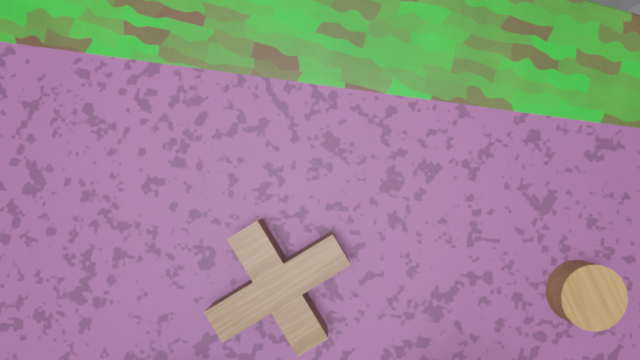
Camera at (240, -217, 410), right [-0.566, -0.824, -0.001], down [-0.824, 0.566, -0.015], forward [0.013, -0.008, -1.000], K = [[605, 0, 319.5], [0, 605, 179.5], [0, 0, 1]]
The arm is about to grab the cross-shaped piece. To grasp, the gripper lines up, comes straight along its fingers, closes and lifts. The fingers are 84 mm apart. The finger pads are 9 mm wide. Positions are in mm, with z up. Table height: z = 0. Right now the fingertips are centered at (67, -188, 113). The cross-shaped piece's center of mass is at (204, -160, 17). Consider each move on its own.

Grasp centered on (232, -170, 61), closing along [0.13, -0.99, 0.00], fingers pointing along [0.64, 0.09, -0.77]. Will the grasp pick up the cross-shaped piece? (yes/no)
no

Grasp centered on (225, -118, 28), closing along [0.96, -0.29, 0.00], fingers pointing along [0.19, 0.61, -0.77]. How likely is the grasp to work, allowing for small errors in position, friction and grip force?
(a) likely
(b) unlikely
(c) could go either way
a
